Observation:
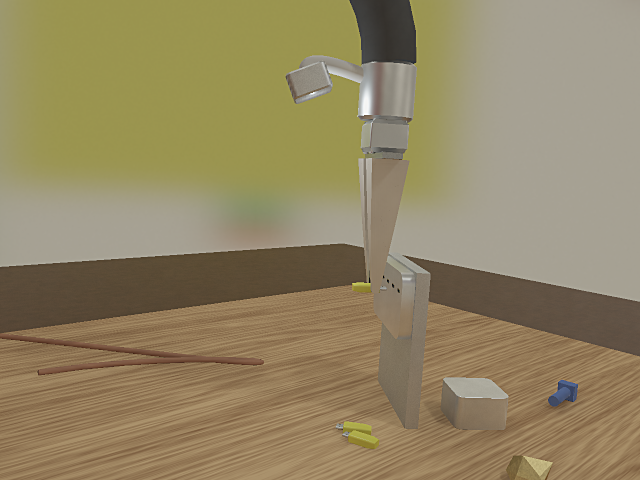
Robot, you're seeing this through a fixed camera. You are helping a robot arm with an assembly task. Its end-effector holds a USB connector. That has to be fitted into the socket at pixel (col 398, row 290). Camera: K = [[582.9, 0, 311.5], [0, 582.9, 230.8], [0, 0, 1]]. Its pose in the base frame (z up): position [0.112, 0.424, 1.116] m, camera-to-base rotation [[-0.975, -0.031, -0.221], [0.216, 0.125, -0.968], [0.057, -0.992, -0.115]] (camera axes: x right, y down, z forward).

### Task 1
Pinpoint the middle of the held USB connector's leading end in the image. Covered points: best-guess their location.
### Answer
(386, 288)
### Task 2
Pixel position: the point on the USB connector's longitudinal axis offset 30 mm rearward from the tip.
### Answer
(355, 287)
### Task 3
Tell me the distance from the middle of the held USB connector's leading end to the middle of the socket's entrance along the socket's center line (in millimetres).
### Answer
10 mm
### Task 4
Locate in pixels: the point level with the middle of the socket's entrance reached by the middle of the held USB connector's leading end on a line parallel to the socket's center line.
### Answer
(396, 288)
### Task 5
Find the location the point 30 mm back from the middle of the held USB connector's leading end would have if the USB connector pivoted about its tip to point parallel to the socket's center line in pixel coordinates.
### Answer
(355, 287)
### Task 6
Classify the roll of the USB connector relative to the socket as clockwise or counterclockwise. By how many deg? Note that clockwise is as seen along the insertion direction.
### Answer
Can't tell exactly from this view: somewhere between 23.0° clockwise and 31.0° counterclockwise. A closer look or another angle would help.
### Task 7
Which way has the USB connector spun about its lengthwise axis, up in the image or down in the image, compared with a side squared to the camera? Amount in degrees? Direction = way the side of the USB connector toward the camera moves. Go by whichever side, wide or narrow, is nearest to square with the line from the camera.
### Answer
Unclear from this view: somewhere between 21.0° up and 33.0° down. I'd look again from closer, or from another side.
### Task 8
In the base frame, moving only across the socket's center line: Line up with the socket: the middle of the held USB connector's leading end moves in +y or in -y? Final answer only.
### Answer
+y
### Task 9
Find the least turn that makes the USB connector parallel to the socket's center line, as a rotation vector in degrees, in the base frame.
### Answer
[0, 0, 1]
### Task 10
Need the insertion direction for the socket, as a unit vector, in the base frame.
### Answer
[-0.99, 0.12, 0.00]
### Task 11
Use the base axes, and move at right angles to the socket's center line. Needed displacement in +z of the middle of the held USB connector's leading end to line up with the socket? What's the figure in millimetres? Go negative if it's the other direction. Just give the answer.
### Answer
0
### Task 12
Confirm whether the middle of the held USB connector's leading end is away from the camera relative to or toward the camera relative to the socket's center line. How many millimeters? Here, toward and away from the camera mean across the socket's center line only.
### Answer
Unclear from this view: somewhere between 1 mm toward and 15 mm away. I'd look again from closer, or from another side.
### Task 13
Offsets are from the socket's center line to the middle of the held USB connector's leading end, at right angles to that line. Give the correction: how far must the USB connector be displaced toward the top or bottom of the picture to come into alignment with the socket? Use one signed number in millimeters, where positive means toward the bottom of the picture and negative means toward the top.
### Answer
+2 mm
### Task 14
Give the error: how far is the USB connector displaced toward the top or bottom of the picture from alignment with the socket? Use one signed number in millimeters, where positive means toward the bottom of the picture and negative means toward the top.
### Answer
-2 mm
